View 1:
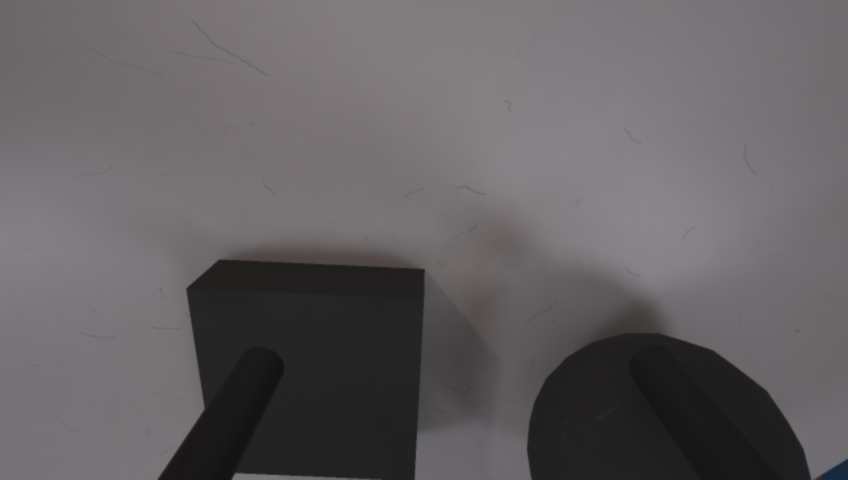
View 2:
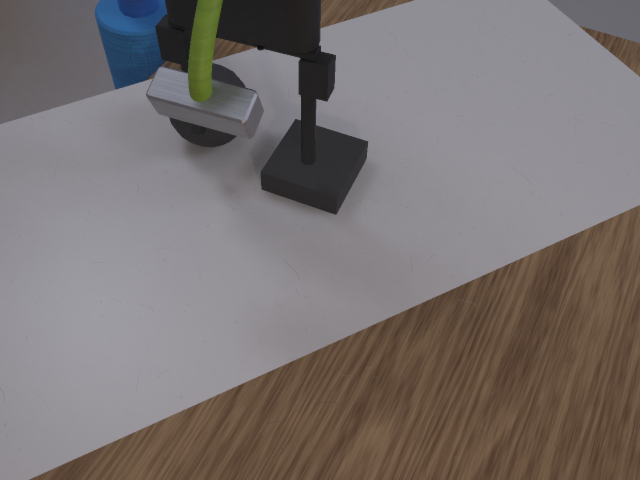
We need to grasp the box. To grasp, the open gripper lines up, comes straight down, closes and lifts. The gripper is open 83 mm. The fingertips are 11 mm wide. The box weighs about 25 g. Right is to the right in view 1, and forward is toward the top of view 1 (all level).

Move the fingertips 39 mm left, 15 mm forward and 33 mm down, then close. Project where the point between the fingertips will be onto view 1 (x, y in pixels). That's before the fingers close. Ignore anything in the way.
(322, 254)

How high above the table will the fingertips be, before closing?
9 mm

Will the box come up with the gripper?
No.

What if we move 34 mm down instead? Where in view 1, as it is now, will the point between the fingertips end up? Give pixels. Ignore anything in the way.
(449, 295)

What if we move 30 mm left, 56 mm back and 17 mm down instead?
(356, 473)
